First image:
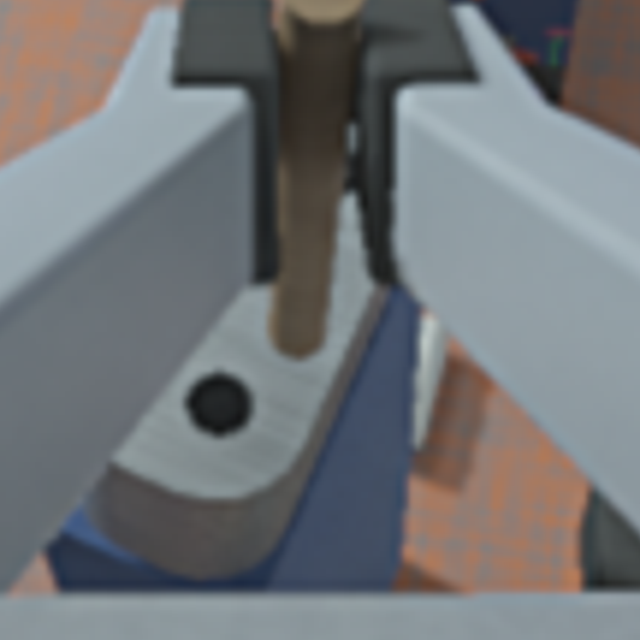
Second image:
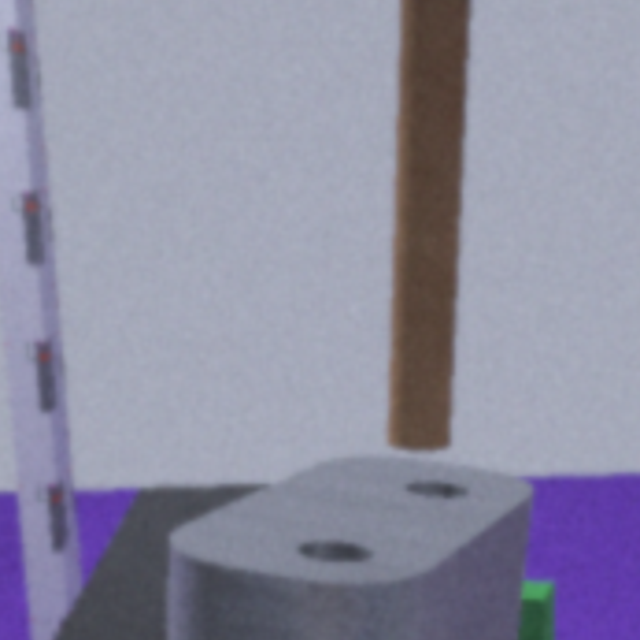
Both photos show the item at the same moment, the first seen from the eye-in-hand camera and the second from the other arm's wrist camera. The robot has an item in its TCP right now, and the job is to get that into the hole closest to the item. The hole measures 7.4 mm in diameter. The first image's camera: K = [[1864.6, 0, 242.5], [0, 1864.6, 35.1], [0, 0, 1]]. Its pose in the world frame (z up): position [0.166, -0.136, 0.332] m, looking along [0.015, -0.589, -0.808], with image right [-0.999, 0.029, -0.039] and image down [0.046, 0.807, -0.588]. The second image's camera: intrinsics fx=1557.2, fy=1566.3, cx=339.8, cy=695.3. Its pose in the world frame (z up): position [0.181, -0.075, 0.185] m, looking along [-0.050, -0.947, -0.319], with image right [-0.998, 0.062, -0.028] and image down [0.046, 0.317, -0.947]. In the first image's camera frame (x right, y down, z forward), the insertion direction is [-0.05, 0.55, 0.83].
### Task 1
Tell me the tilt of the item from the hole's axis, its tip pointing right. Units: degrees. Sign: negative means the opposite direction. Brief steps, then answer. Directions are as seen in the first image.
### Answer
Tip at (297, 332)
50 mm back along its center line: (315, 87)
If it were straight, that would be at (345, 67)
The difference has a component of 26.8 px left
At about 12.6 px/mm, that's 26.8 / 12.6 = 2.1 mm
Its tail end leans asin(2.1 / 50) = 2° that way, so its tip points right
=> +2

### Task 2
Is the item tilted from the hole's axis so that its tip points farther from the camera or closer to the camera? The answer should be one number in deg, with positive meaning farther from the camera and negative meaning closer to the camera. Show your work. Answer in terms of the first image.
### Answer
Tip at (297, 332)
50 mm back along its center line: (315, 87)
If it were straight, that would be at (345, 67)
The difference has a component of 23.9 px closer to the camera
At about 10.56 px/mm, that's 23.9 / 10.56 = 2.3 mm
Its tail end leans asin(2.3 / 50) = 3° that way, so its tip points farther from the camera
=> +3

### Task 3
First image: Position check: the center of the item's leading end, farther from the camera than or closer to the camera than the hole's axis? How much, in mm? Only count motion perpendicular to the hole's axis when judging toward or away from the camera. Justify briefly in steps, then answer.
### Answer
The first image: tip at (297, 332), hole at (219, 403)
The second image: tip at (418, 444), hole at (335, 551)
Let g be the gap along the axis, d the offset away from the first image's camera, and s the offset to the right in the first image
s ≈ 6.9 mm
In the first image it looks 8.0 mm out along the axis: 0.39 g + 0.92 d - 0.04 s = 8.0
In the second image it looks 10.8 mm out along the axis: 0.96 g + 0.27 d - 0.02 s = 10.8
Solving: g = 10.1 mm, d = 4.7 mm
=> Farther, 4.7 mm

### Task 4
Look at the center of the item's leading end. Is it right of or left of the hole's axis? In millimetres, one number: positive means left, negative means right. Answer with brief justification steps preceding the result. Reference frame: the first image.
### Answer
Tip at (297, 332), hole at (219, 403)
Gap along the axis ≈ 10.0 mm
Pushed straight in, it lands at (290, 371)
Its miss has a component of 65.2 px right
Scale that way ≈ 9.45 px/mm
Offset = 65.2 / 9.45 = 6.9 mm
=> -6.9
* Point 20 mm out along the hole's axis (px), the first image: (228, 322)
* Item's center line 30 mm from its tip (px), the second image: (431, 109)
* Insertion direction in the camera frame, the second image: [-0.07, 0.93, 0.35]
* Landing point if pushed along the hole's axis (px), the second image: (410, 545)
